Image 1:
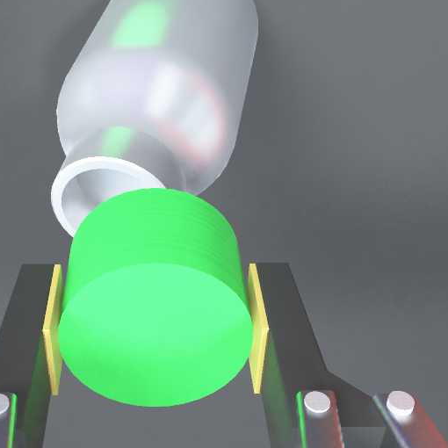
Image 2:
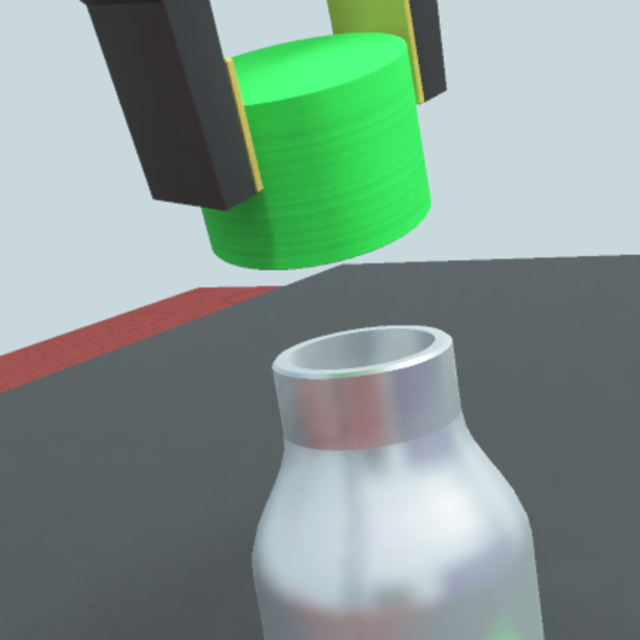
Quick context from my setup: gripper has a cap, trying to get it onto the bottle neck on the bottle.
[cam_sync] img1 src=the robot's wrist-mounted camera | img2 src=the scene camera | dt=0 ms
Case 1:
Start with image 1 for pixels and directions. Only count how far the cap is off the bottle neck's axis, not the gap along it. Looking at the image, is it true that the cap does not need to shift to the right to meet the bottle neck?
Yes
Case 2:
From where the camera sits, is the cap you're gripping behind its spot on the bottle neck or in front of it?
In front
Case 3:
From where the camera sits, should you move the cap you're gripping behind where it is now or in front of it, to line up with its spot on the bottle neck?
Behind
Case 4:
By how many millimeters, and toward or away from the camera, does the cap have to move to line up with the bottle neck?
19.7 mm away from the camera.
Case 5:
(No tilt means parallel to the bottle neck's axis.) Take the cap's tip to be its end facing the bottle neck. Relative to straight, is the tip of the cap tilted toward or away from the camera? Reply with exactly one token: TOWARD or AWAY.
AWAY
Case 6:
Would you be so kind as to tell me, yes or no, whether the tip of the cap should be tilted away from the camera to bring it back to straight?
No
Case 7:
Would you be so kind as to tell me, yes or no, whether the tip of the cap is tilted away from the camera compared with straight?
Yes
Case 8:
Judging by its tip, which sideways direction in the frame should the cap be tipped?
Right
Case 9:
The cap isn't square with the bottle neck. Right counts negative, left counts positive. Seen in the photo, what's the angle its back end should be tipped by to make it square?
9°
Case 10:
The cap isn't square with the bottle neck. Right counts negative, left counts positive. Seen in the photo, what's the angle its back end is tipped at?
-9°
